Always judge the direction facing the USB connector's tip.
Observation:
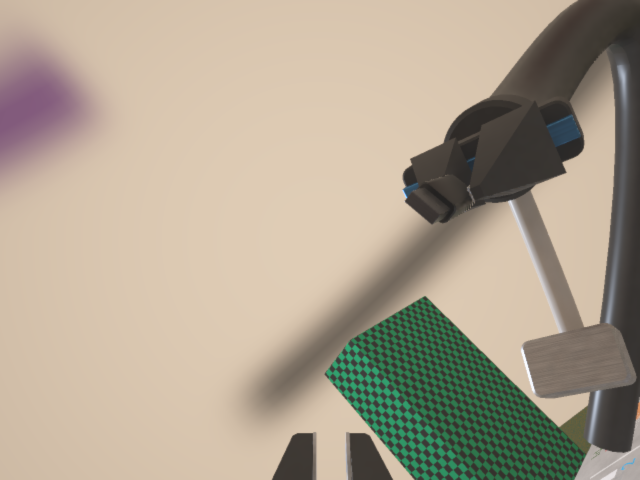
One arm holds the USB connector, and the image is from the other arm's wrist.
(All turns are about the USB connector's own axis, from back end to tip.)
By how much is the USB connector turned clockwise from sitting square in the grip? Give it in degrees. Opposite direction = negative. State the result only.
-28.7
